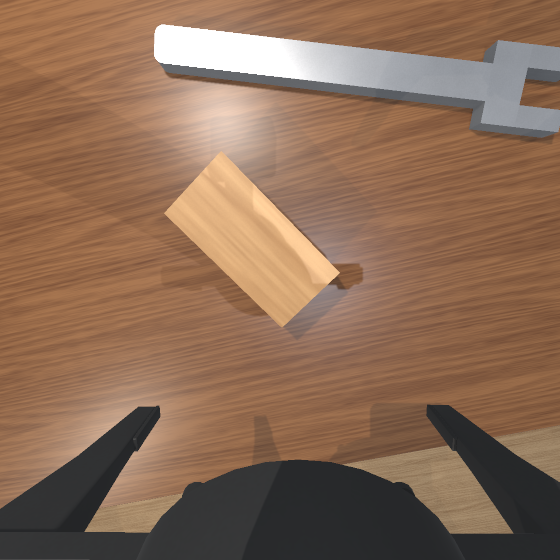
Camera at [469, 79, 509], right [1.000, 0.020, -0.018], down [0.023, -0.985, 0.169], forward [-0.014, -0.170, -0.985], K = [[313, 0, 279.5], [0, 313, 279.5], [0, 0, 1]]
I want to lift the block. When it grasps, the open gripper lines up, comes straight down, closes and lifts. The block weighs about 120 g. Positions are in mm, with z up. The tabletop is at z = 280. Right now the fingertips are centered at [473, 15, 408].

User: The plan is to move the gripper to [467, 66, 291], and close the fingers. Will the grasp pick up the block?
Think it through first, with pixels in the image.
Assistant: Open fingertips: [215, 245] and [351, 243]
Their height above the table: 11 mm
Way in: a finger hits the block at [203, 250].
Answer: No.

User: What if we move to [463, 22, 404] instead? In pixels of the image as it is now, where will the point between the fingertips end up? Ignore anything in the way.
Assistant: [265, 383]

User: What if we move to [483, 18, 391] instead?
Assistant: [318, 380]
